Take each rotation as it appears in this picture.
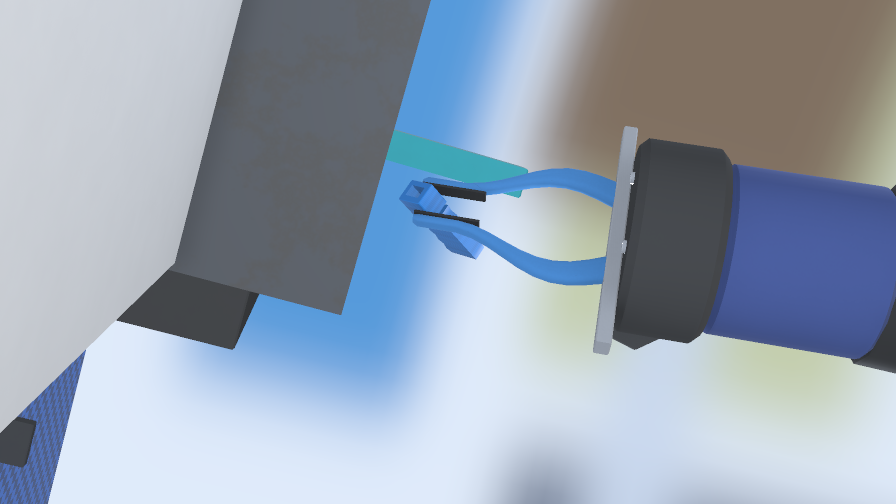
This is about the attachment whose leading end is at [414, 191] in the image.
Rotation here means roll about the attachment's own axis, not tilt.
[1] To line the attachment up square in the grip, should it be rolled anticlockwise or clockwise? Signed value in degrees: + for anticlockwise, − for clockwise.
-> 25.7
